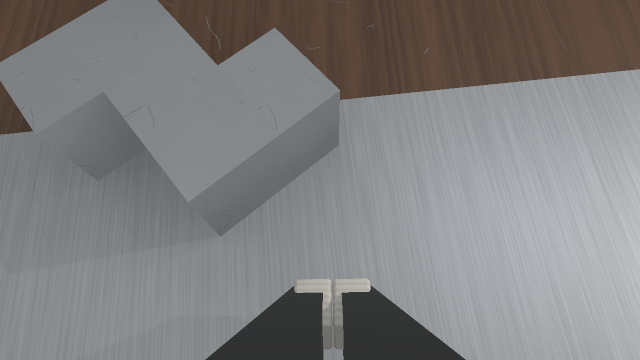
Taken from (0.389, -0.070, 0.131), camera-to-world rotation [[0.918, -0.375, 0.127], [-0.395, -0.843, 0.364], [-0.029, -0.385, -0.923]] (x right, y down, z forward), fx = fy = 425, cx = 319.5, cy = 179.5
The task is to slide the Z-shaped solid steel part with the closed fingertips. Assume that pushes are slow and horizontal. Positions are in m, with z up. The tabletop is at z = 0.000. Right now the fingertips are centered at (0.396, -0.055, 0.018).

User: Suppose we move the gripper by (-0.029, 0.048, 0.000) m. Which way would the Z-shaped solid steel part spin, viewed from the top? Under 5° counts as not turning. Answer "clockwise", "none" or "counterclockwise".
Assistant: clockwise
